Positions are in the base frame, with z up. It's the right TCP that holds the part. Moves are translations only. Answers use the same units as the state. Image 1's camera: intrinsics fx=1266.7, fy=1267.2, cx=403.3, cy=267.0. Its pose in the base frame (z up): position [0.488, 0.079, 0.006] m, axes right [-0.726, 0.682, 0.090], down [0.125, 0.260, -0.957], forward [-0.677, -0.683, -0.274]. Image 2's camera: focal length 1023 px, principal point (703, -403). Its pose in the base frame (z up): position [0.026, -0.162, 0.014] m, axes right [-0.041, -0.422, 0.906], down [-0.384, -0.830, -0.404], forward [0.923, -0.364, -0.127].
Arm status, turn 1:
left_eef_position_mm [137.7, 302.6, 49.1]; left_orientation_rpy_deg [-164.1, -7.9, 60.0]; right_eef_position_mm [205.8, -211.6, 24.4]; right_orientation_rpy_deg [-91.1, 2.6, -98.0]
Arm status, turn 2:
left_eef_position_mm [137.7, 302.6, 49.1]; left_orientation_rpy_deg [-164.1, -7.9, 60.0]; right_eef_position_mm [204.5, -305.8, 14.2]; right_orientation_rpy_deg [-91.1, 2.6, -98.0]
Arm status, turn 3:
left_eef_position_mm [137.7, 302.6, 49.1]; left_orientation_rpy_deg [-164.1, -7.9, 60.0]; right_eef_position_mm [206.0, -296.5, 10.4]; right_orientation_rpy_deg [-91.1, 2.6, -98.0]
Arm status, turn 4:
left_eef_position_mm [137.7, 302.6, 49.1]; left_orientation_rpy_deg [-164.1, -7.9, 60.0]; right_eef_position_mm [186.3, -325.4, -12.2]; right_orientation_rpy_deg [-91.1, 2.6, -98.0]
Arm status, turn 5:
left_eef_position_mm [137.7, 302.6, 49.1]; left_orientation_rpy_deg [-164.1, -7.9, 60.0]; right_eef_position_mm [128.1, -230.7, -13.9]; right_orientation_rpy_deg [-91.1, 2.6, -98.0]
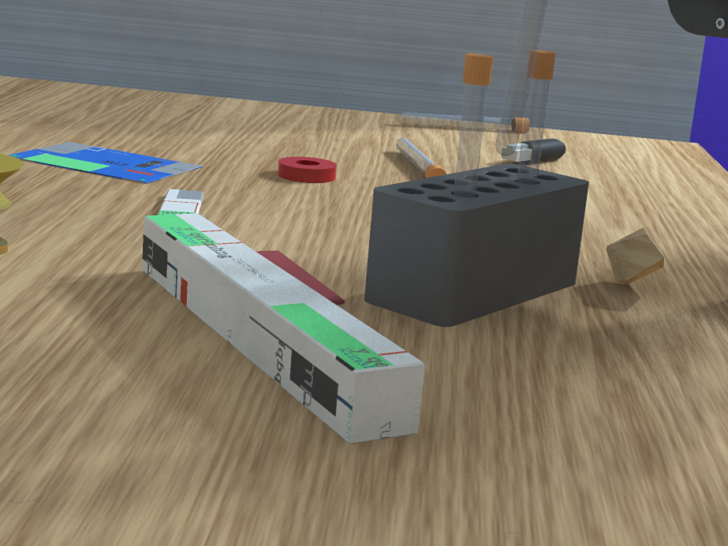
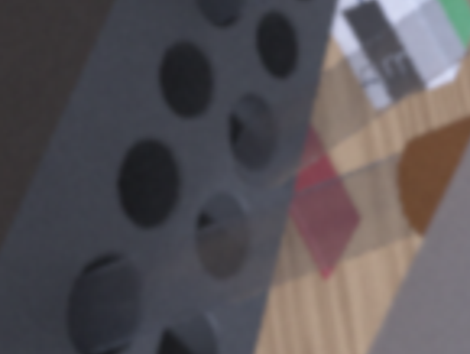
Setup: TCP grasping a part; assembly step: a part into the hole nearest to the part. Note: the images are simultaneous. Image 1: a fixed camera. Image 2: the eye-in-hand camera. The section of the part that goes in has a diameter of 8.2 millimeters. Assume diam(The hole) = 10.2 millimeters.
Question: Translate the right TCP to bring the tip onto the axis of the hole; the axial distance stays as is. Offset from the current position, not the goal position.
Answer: [-0.1, 3.4, 0.0]
